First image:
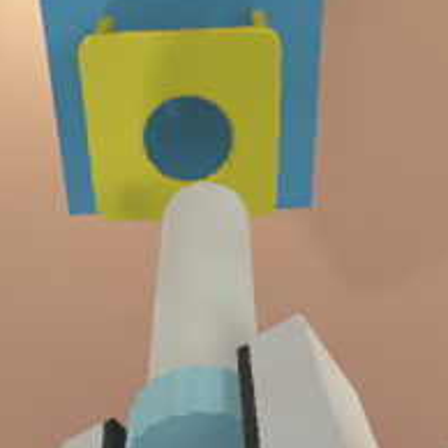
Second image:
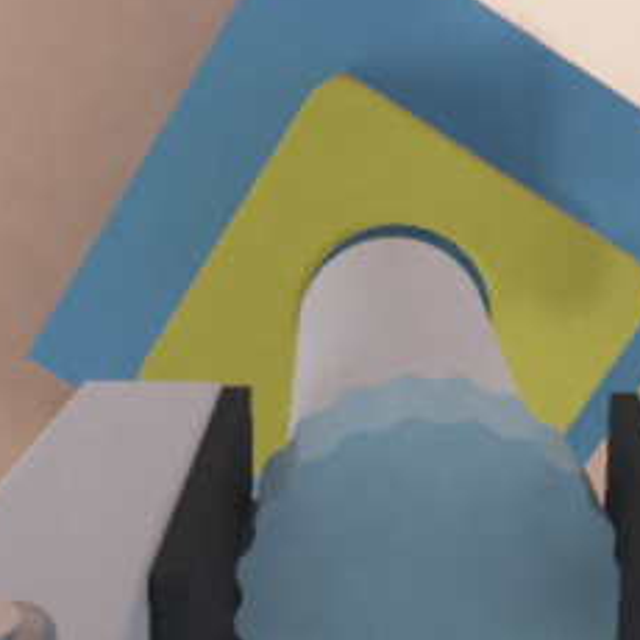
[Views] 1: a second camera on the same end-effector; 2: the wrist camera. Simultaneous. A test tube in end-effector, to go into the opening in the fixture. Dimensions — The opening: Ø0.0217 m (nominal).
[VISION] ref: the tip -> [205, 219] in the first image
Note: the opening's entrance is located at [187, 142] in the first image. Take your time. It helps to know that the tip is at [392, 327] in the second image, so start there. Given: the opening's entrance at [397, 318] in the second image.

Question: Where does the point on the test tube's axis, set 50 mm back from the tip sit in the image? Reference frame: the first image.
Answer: [204, 368]
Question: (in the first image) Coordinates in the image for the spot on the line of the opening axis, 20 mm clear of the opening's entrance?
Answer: [186, 176]
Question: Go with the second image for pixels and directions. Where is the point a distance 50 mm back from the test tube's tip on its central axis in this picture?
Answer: [414, 484]
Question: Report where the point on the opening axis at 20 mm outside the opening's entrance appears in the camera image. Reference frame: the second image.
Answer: [396, 366]
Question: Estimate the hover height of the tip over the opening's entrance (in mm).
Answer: 30.2 mm
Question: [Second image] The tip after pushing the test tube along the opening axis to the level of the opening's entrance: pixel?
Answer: [393, 261]
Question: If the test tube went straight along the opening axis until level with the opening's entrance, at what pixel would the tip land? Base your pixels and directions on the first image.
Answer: [204, 163]
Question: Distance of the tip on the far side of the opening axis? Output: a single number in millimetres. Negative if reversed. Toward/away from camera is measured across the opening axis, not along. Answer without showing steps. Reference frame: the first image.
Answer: 5.3
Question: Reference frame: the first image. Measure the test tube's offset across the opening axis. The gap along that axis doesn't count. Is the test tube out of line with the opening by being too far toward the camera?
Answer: No
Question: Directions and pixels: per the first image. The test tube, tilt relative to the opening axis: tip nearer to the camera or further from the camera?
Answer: nearer
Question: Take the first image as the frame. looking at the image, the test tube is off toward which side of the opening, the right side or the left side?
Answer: the right side
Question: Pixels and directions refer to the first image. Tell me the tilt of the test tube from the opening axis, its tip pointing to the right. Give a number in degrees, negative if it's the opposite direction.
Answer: 1
